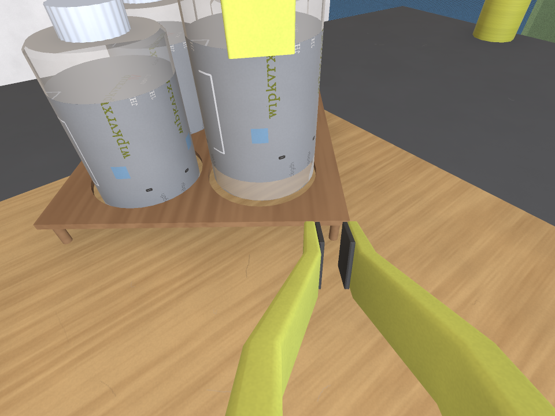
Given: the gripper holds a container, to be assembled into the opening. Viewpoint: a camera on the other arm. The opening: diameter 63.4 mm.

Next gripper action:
It's lined up and straight, so guide it straight in.
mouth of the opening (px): (262, 169)
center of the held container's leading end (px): (263, 169)
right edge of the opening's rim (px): (315, 166)
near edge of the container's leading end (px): (265, 200)
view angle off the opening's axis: 53°
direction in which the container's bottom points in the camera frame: [0.03, 0.71, 0.70]
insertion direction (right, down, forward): [0.02, 0.72, 0.70]
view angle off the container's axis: 53°
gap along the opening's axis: 1.3 mm
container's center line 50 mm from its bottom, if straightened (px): (258, 84)
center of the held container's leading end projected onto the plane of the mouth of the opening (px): (263, 171)
